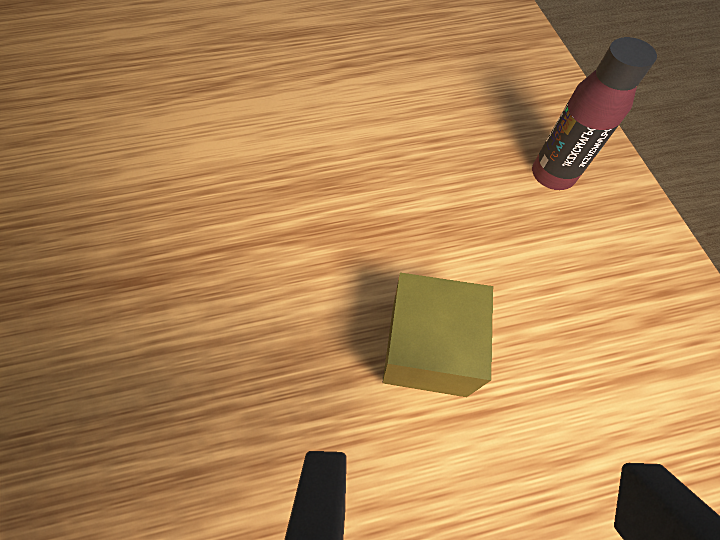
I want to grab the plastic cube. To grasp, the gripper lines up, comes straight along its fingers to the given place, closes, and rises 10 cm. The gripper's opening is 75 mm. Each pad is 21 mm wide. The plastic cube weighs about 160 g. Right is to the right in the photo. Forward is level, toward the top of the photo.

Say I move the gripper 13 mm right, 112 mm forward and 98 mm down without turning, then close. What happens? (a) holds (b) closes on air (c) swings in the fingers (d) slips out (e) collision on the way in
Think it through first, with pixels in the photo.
Open fingertips: (374, 274) and (496, 278)
Their height above the table: 54 mm
Way in: clear.
The fingers overlap it by 10 mm from their tips.
Width at the pads: 57 mm
Once gripped, the pads press on it head-on.
Weight: about 160 g
Center of mass: (434, 337)
The pads can hold that.
Answer: a
